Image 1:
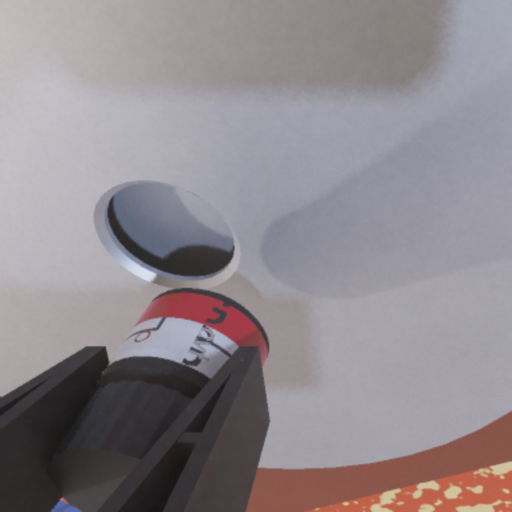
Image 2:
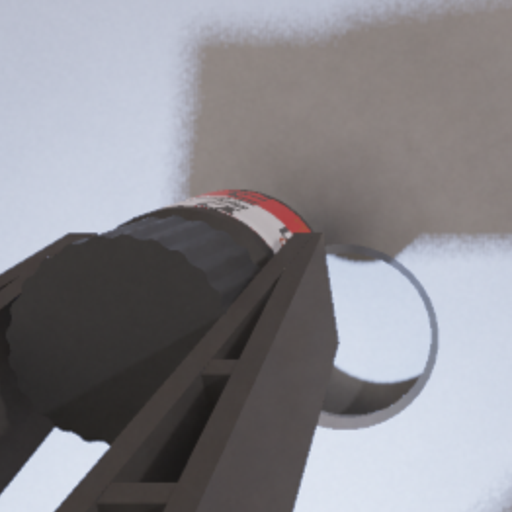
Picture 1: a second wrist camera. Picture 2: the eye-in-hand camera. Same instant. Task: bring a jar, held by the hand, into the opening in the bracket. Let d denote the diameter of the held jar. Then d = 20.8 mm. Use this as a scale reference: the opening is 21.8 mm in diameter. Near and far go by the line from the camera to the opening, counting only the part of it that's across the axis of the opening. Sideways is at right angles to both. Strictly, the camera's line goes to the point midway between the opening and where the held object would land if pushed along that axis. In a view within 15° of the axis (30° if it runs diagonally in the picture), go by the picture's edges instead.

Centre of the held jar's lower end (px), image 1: (213, 326)
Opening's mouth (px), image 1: (168, 238)
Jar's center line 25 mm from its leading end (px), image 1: (147, 442)
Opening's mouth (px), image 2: (344, 337)
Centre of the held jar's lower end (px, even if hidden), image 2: (242, 273)
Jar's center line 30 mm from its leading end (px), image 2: (137, 331)
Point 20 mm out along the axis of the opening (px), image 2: (290, 373)
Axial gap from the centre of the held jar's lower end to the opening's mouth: 11 mm
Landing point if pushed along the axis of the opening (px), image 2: (276, 260)
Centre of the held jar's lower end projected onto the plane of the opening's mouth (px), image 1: (232, 282)

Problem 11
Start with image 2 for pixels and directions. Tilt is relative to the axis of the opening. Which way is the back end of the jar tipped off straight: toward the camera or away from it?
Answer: The back end is tipped toward the camera.

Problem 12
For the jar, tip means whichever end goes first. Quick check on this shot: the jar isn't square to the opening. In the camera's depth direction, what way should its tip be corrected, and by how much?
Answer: Toward the camera, 2°

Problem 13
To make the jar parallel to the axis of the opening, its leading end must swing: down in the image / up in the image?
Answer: Down

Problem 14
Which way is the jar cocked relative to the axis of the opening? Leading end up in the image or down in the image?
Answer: Up

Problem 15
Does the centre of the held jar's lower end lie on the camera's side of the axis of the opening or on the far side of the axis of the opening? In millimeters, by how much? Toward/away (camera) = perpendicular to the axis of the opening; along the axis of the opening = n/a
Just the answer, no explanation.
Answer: Far side, 3 mm

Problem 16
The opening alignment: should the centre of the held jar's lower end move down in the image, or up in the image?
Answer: Down

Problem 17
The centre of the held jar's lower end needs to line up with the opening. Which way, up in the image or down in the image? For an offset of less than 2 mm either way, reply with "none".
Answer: Down

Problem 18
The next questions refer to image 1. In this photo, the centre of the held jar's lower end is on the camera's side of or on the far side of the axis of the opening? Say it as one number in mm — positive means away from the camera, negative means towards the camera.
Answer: 4

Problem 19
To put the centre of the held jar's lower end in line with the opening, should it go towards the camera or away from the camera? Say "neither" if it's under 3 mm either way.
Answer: Towards

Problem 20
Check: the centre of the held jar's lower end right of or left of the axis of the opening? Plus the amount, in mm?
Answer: Right, 13 mm

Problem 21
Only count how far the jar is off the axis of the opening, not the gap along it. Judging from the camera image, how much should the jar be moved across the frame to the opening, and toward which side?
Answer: 13 mm toward the left
